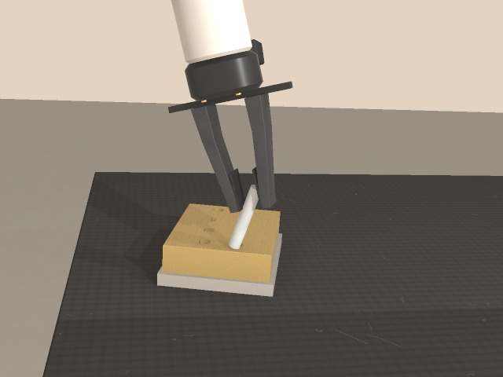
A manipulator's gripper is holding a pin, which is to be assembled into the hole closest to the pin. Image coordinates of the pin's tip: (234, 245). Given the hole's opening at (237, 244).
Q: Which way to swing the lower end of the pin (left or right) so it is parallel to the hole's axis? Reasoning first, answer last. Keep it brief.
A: Lower end at (234, 245)
50 mm back along its center line: (250, 202)
If it were straight, that would be at (236, 198)
The difference has a component of 14.4 px right
At about 1.03 px/mm, that's 14.4 / 1.03 = 14.0 mm
Its back end leans asin(14.0 / 50) = 16° that way, so its lower end points left
So: Right
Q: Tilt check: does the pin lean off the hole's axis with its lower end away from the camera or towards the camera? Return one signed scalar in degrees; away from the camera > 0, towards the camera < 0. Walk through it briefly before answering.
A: If it were straight, the pin would be seen about 68° from end-on
It's seen about 62° from end-on
Its back end leans 68 - 62 = 6° towards the camera, so its lower end points away from the camera
So: 6
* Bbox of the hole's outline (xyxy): [230, 242, 243, 246]
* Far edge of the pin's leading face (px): (234, 243)
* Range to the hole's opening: 64.9 cm
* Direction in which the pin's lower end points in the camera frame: [-0.33, 0.86, 0.38]
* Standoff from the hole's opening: 1.9 mm
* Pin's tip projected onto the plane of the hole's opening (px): (234, 247)
